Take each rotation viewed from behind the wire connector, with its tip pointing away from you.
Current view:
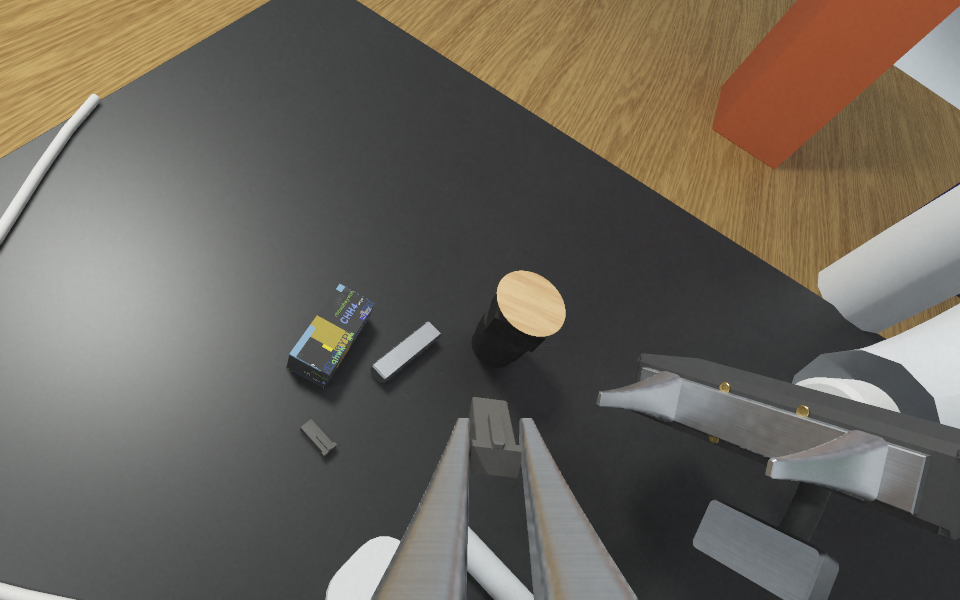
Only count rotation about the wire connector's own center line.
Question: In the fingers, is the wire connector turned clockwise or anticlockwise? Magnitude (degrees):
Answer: 10° clockwise
